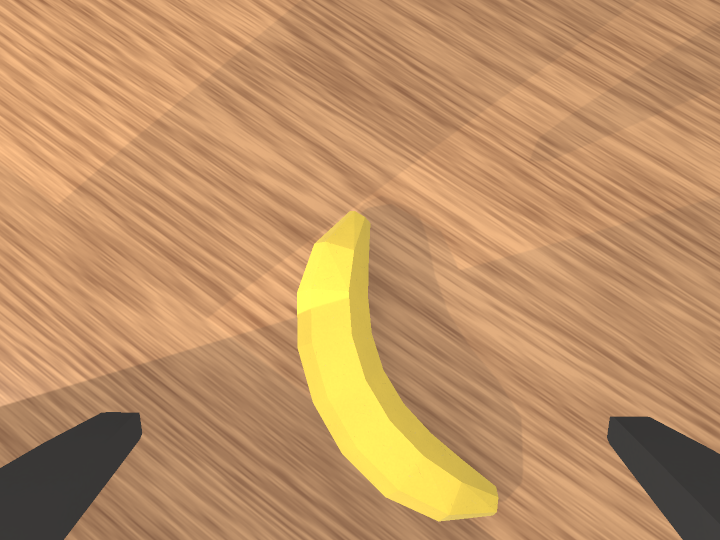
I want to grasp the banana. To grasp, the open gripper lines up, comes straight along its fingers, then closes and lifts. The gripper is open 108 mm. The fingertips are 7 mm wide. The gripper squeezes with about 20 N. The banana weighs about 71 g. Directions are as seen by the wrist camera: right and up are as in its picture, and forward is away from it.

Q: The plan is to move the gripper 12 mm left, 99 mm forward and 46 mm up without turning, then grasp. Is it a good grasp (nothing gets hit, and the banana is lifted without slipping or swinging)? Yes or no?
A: Yes
